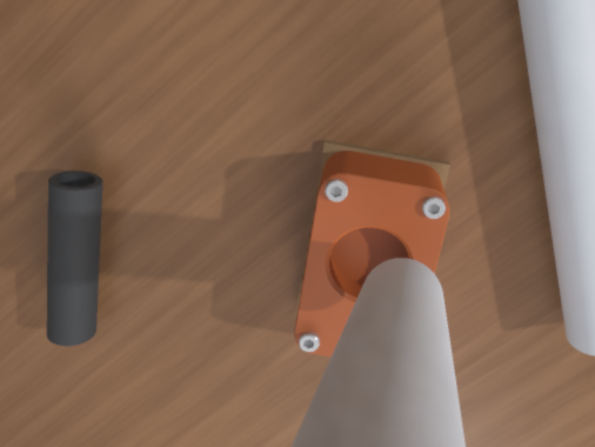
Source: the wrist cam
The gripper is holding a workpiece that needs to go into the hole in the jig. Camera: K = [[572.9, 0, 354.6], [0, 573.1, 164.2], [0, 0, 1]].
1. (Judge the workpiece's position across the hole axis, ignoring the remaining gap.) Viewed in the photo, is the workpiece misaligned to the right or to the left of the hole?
Right
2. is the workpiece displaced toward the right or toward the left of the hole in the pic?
toward the right
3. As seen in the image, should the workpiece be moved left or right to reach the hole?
Left
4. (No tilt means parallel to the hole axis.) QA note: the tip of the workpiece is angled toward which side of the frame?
Right
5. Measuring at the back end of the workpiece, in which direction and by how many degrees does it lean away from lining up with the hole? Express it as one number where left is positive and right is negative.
+4°
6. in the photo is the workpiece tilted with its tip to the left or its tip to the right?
right
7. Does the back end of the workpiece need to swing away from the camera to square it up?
Yes
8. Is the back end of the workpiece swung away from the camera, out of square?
No
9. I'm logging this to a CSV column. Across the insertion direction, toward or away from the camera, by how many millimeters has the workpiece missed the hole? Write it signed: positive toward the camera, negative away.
-1.2
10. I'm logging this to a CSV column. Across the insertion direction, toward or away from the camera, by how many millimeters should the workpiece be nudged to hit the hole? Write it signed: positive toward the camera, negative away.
1.2
